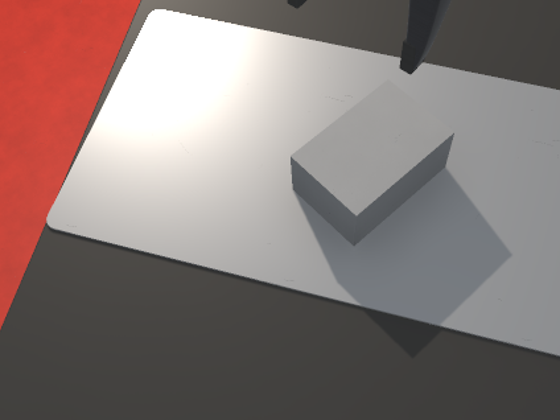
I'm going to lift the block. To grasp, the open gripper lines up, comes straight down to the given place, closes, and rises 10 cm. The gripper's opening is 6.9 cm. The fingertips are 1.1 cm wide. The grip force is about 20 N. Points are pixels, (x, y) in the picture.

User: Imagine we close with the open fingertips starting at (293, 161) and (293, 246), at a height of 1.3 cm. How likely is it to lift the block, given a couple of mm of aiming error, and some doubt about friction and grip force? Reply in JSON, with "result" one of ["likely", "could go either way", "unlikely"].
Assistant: {"result": "unlikely"}
